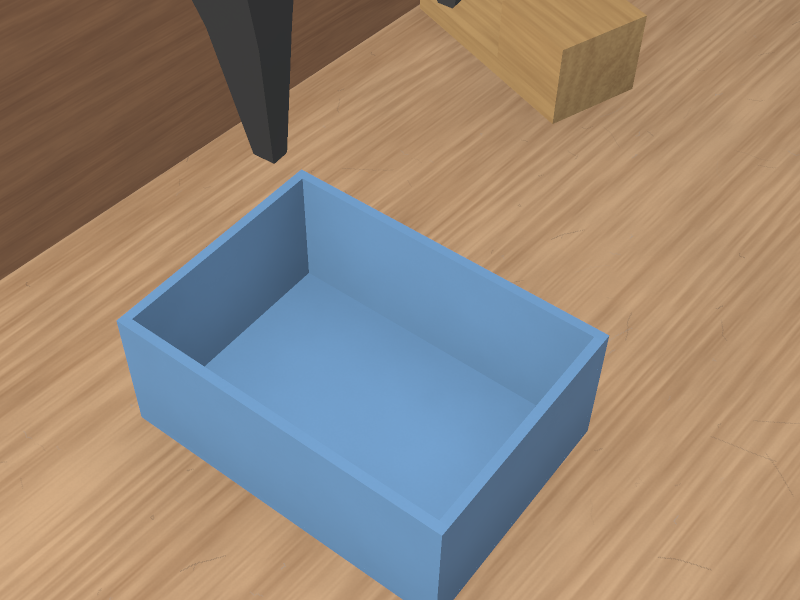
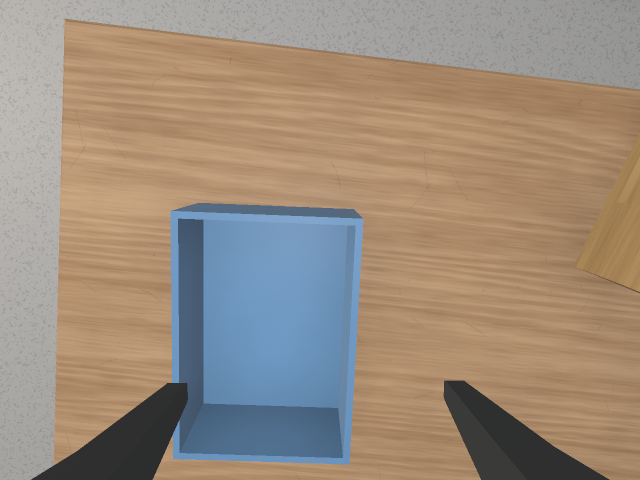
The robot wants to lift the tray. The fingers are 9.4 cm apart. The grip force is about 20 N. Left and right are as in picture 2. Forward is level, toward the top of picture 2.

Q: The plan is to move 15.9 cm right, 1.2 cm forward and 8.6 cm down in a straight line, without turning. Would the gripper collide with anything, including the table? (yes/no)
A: no
